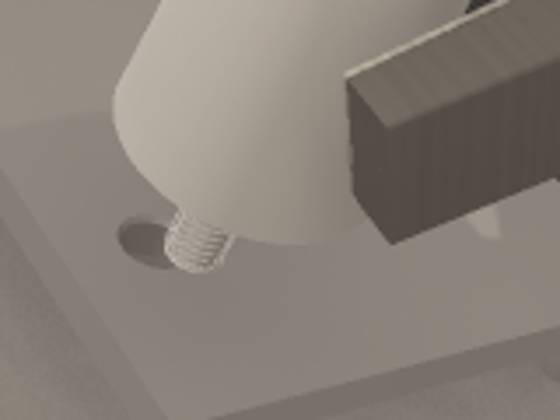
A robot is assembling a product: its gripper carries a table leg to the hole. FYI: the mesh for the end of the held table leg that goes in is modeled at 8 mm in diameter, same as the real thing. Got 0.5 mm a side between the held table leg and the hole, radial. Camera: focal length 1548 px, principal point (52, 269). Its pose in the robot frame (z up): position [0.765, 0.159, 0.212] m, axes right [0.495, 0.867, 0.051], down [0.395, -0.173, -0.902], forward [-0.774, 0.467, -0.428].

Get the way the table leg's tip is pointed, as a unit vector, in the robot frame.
[-0.43, 0.00, -0.90]
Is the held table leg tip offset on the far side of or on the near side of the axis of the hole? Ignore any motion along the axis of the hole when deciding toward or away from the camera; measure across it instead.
near side
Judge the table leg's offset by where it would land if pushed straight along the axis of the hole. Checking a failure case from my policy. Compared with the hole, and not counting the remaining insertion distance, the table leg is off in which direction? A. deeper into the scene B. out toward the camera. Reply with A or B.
B
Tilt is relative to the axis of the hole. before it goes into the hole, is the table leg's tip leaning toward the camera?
no
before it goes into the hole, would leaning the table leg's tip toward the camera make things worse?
no
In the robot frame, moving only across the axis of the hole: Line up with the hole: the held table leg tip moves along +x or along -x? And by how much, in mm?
8 mm -x
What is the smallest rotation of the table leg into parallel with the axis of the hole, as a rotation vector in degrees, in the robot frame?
[0, -5, 0]
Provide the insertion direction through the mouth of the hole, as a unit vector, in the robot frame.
[-0.35, 0.00, -0.94]
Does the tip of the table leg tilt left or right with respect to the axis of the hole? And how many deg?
4° left
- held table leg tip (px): (192, 252)
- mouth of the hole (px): (155, 241)
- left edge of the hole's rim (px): (123, 230)
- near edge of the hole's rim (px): (147, 262)
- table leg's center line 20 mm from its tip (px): (247, 140)
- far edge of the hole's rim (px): (162, 222)
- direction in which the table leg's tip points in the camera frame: [-0.26, 0.65, 0.72]
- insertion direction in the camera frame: [-0.22, 0.71, 0.67]
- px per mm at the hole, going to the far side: 4.8
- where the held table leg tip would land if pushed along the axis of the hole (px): (179, 286)
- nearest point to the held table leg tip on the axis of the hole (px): (167, 207)
